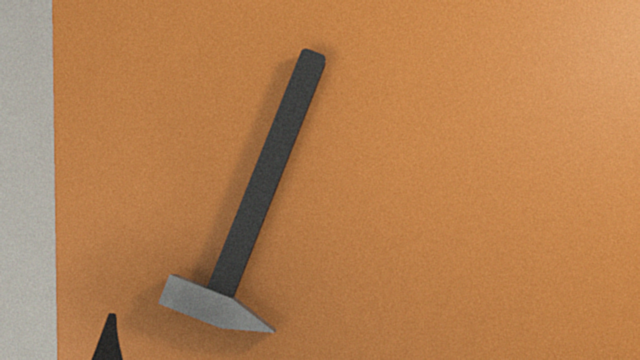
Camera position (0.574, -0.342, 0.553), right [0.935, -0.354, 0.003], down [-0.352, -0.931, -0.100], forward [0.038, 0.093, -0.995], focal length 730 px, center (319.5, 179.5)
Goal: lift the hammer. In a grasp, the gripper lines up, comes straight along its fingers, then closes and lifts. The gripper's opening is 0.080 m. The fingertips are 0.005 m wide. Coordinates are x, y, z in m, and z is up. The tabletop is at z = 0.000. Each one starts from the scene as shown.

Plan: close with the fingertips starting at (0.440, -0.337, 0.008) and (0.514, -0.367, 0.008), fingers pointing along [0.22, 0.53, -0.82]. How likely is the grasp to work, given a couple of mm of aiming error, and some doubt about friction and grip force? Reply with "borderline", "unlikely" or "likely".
unlikely

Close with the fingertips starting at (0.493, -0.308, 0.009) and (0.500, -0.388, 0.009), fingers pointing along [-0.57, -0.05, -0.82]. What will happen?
It slips out of the fingers as they lift.

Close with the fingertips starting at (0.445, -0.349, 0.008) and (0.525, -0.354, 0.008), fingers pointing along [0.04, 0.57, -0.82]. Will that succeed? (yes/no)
yes

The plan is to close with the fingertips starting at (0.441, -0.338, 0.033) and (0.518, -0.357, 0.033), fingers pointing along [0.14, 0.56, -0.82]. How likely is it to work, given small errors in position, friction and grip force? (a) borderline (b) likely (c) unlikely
c

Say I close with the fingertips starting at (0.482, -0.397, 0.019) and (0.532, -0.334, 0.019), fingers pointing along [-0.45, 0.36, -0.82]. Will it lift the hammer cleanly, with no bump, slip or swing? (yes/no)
yes

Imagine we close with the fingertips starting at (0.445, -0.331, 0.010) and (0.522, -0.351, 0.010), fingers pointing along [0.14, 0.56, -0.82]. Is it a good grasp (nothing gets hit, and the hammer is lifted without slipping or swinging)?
Yes.

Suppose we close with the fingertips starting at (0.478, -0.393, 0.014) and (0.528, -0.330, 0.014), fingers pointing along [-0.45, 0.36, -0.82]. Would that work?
Yes
